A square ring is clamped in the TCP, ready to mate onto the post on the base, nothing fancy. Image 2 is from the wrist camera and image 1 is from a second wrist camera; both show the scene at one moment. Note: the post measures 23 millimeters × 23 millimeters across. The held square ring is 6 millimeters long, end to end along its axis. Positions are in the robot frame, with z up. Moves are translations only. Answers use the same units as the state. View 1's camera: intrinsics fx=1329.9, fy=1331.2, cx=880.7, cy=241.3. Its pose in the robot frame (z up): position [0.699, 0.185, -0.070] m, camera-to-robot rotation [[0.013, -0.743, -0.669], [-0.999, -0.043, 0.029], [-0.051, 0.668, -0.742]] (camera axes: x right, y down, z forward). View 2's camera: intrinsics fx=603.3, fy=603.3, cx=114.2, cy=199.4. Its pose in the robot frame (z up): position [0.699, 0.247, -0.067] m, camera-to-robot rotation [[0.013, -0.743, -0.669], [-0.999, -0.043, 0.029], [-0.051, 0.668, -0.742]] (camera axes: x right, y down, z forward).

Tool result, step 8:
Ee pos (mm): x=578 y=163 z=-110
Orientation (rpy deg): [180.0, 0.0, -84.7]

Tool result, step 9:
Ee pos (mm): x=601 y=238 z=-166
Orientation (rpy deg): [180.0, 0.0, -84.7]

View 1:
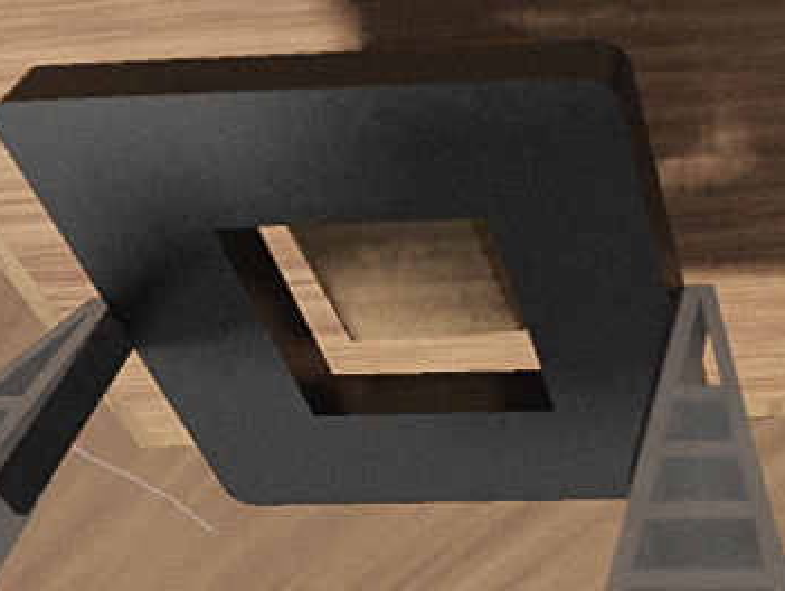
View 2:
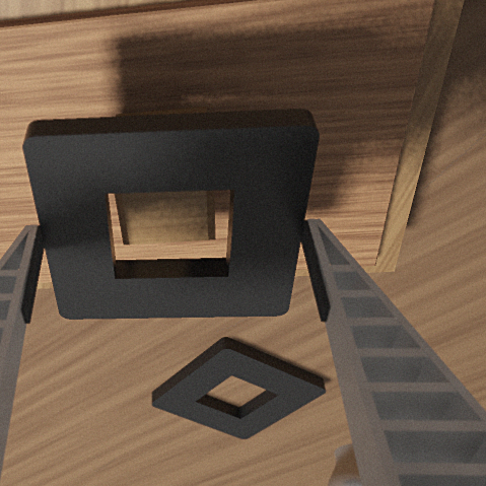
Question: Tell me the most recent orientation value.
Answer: [180.0, 0.0, -84.7]
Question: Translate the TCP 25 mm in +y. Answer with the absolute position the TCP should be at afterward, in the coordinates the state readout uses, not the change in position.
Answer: x=601 y=263 z=-166
